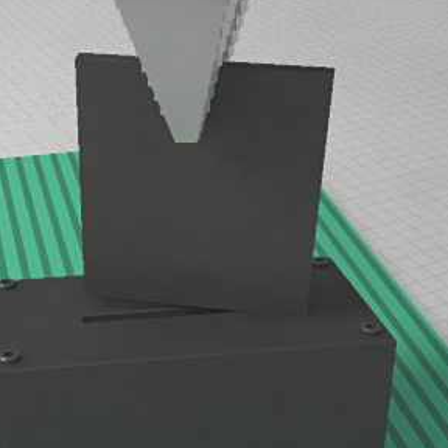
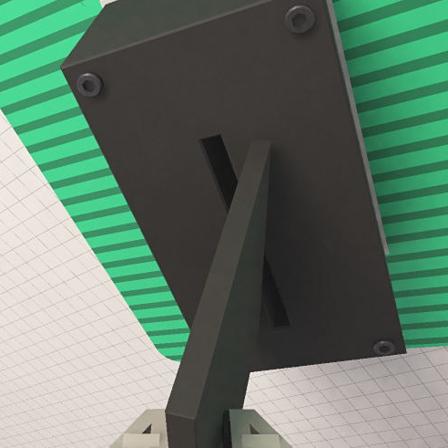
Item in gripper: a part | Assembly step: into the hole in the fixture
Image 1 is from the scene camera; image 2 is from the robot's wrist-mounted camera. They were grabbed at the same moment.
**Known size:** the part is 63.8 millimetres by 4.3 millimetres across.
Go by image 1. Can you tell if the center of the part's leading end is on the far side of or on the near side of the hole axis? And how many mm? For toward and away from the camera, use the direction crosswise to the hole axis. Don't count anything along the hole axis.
far side, 1.5 mm
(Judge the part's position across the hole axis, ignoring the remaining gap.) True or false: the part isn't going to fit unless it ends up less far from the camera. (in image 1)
True
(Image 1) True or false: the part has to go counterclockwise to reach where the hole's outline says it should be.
True.
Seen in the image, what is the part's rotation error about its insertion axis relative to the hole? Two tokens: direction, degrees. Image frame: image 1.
clockwise 19
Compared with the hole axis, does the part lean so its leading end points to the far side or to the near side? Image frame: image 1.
far side
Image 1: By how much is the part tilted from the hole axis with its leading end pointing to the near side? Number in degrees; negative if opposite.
-8
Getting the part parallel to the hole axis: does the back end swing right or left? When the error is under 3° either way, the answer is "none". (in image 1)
none
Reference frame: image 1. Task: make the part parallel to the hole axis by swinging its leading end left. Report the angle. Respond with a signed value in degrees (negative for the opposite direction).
-1
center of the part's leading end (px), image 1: [194, 302]
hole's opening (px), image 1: [194, 310]
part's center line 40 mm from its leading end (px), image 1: [198, 175]
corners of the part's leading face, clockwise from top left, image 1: [87, 287], [306, 309], [306, 318], [84, 295]
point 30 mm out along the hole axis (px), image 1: [195, 211]
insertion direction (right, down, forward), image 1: [0.02, 0.88, 0.47]
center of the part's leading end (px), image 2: [256, 246]
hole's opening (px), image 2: [250, 243]
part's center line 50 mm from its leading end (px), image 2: [213, 417]
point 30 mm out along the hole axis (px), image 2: [245, 330]
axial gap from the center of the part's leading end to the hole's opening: 1.7 mm
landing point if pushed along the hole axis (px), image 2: [256, 242]
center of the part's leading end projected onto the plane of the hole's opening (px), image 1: [194, 307]
